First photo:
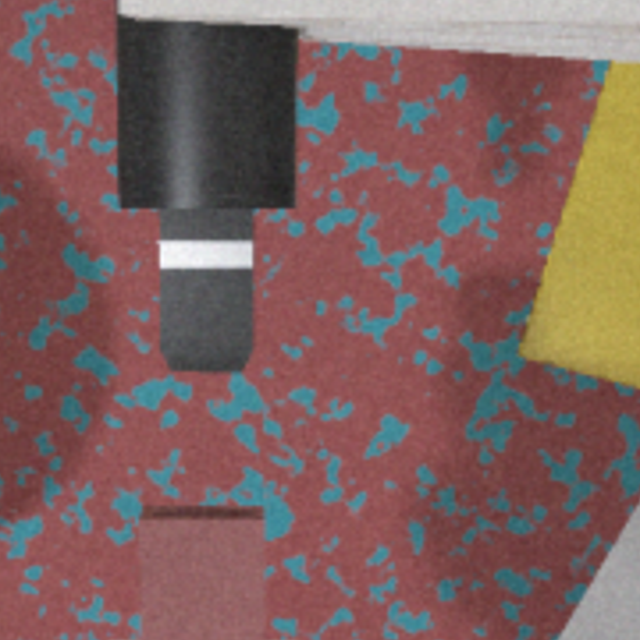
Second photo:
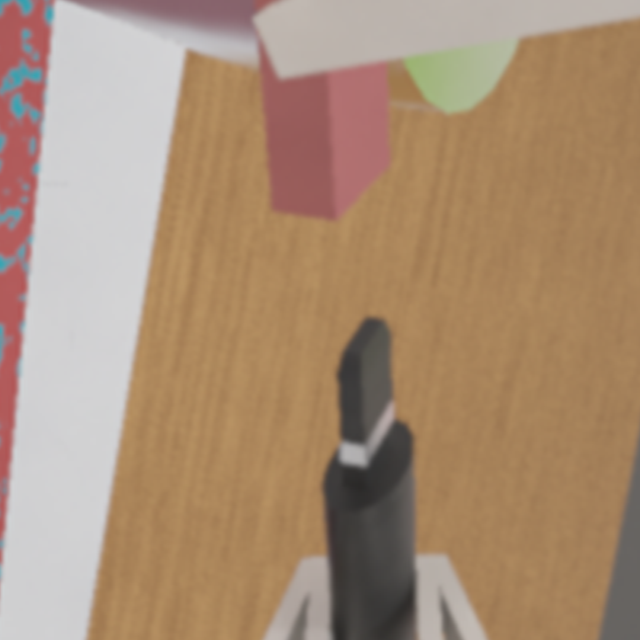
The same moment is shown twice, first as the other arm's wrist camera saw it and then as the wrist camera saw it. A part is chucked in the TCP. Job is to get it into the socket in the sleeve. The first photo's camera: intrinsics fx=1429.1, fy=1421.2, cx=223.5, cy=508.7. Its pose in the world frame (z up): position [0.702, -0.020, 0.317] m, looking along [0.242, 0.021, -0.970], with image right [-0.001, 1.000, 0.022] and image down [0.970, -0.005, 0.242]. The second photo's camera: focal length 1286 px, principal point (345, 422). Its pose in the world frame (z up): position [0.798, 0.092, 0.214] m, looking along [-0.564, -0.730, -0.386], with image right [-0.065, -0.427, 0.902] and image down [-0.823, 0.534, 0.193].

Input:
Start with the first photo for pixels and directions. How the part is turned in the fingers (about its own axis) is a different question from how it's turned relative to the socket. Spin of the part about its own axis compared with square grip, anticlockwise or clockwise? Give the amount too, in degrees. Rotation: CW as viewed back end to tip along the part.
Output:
Anticlockwise, 19 deg

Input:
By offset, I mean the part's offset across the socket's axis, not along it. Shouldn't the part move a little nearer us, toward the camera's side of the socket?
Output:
No
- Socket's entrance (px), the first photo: (202, 512)
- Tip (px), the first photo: (207, 370)
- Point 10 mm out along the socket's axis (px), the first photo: (202, 427)
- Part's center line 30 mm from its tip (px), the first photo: (206, 93)
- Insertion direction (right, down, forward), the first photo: [0.00, 0.98, 0.22]
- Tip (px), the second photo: (363, 334)
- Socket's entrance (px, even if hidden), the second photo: (332, 187)
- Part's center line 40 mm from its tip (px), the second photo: (374, 599)
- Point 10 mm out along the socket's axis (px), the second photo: (337, 271)
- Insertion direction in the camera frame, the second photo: [-0.04, -0.82, -0.57]
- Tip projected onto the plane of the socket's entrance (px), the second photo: (358, 194)
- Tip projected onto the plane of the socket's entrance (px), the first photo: (207, 518)
